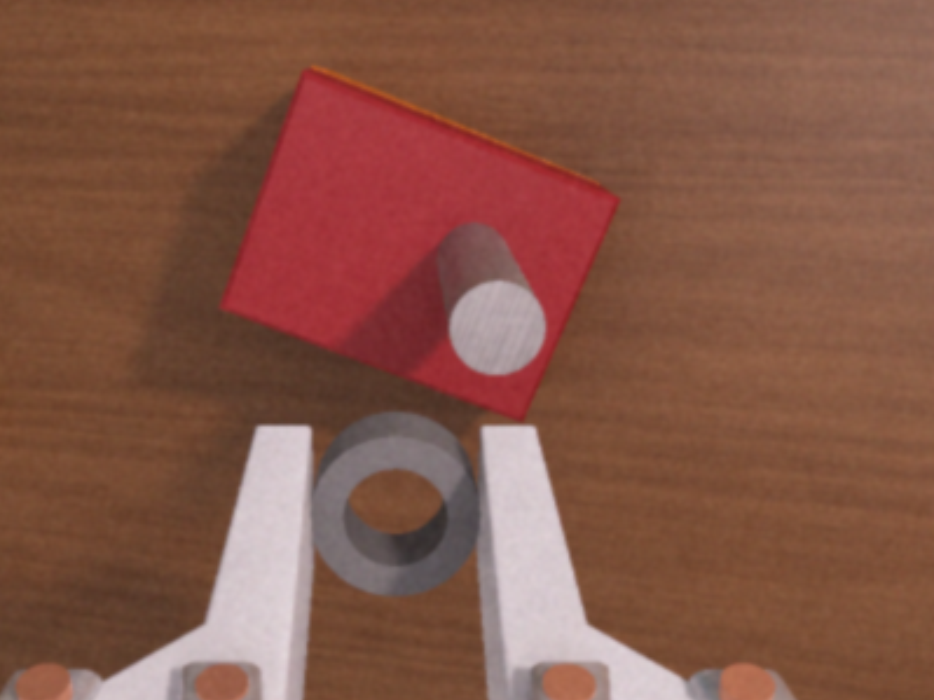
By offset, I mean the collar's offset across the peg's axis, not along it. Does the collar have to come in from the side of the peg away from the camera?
Yes
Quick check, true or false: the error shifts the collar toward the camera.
False
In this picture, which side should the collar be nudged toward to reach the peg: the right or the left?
It should be nudged toward the right.
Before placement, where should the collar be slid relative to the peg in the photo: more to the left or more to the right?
It should be slid more to the right.
